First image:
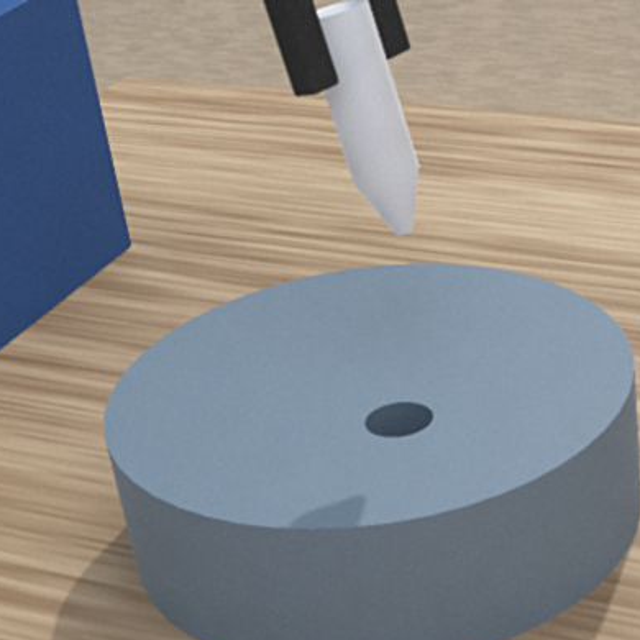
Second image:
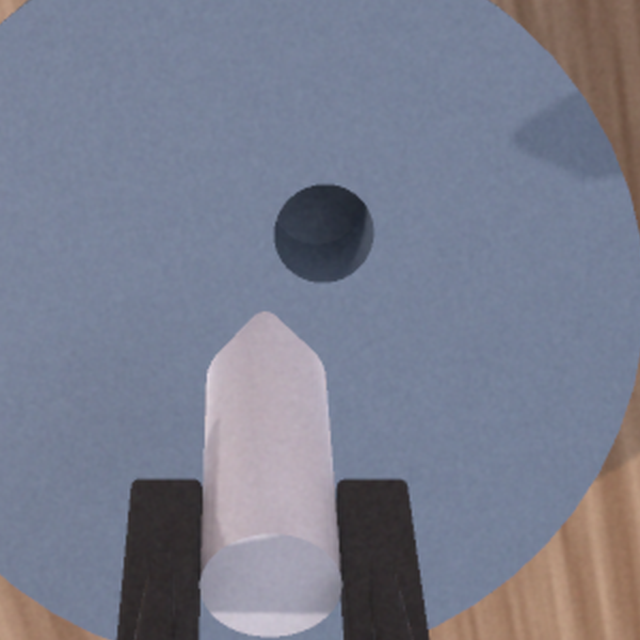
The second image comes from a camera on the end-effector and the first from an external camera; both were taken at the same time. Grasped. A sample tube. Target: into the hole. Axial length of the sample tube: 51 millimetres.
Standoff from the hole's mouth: 44.2 mm
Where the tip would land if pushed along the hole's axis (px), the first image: [426, 400]
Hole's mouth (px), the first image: [399, 419]
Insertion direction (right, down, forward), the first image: [0.08, 0.84, 0.54]
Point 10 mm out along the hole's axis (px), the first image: [393, 382]
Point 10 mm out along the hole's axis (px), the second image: [327, 251]
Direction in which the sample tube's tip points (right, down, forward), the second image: [0.00, -0.66, 0.75]
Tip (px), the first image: [404, 232]
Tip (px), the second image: [264, 323]
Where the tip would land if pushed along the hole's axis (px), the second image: [261, 234]
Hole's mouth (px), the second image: [324, 234]
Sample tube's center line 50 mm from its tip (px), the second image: [270, 579]
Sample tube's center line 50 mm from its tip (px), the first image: [335, 15]
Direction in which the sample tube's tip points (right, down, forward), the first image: [0.27, 0.88, 0.39]
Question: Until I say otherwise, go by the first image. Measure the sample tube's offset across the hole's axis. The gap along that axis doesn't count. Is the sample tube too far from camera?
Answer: Yes
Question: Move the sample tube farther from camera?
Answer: No
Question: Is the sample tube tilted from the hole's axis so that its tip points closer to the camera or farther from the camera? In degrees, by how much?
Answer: Closer, 10 deg
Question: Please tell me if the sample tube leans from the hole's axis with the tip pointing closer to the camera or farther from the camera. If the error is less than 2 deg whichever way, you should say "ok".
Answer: Closer
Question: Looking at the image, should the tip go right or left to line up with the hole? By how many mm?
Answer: Left, 7.2 mm
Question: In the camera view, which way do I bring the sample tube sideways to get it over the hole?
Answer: To the left
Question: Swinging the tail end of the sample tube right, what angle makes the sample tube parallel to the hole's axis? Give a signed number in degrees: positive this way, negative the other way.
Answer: 10
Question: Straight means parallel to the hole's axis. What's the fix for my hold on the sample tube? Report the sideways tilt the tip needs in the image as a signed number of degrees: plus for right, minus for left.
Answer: -10°
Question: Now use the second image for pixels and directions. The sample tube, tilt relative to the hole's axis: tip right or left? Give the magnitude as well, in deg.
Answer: Right, 1 deg
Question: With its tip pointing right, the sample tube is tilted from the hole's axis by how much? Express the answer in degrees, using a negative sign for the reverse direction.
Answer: 1
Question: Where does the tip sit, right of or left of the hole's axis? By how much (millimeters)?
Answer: Left, 10.1 mm
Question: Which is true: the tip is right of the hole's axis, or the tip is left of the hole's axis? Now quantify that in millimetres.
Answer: Left, 10.1 mm
